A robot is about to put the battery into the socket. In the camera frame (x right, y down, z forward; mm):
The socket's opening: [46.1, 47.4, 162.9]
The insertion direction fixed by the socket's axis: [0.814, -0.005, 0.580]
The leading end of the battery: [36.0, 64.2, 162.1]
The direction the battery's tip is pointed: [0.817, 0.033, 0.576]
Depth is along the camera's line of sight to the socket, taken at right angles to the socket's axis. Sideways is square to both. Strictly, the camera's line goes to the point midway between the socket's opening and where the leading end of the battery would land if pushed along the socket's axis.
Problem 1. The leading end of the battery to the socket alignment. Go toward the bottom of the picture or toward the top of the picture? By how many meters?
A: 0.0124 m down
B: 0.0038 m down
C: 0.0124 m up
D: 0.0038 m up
C
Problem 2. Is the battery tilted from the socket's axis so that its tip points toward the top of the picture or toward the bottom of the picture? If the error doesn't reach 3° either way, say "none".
none
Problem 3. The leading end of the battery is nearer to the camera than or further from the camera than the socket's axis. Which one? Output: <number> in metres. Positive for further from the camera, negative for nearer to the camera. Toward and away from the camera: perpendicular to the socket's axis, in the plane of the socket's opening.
0.0123
